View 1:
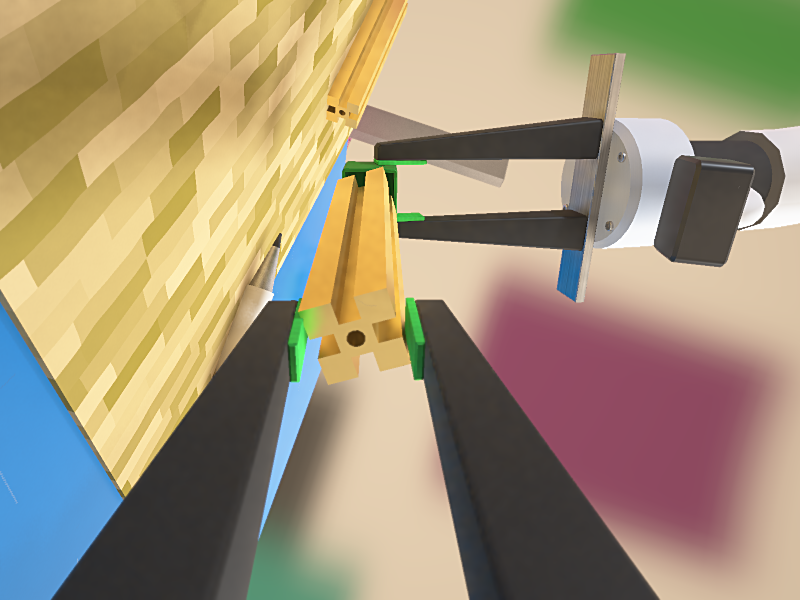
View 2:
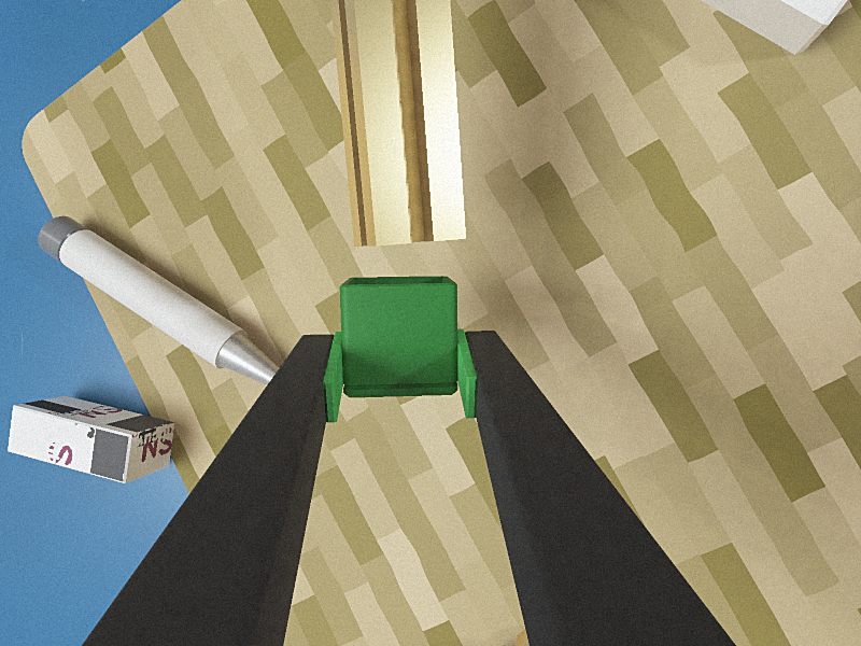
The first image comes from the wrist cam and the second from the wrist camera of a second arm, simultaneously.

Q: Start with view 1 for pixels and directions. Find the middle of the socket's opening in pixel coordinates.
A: (369,196)
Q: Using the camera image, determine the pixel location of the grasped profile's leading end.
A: (367,195)
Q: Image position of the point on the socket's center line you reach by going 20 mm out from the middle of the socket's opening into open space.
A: (368,206)
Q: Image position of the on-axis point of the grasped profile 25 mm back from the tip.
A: (366,212)
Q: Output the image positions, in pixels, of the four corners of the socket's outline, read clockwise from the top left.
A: (345,171), (394,172), (393,221), (345,220)
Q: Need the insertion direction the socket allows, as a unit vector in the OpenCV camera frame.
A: [-0.03, -0.38, 0.93]
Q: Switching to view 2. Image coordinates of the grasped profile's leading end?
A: (407,242)
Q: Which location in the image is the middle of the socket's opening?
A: (398,280)
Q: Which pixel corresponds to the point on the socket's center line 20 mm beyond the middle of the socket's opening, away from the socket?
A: (396,189)
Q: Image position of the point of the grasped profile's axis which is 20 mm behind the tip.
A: (400,151)
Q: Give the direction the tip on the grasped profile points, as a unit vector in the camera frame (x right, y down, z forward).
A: [0.08, 0.98, 0.16]
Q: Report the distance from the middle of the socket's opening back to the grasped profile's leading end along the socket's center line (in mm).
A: 8.3
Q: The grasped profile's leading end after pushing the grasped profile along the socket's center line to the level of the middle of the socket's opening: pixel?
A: (408,279)
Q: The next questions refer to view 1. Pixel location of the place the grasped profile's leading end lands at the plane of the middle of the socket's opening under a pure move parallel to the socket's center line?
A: (367,191)
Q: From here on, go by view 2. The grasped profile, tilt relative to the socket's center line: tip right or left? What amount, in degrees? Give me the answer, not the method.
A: 4° right
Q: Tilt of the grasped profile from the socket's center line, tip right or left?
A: right
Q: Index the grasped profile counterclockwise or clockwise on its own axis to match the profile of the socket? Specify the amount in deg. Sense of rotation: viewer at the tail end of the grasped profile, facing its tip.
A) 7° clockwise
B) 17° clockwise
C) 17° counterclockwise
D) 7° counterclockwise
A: B
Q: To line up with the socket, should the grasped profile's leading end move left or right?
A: left
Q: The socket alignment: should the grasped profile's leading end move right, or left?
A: left
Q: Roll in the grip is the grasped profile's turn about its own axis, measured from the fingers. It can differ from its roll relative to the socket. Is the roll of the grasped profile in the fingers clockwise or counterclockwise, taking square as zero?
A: counterclockwise
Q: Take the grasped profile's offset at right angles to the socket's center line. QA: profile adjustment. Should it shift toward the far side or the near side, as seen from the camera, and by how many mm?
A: Near side, 0.8 mm
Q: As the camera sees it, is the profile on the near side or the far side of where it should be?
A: the far side
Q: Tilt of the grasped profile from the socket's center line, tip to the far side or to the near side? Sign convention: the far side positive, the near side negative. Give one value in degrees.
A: 0
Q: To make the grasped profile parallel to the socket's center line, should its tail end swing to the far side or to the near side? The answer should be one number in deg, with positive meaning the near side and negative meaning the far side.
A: 0
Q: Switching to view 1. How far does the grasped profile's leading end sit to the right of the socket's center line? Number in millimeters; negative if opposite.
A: -0.8
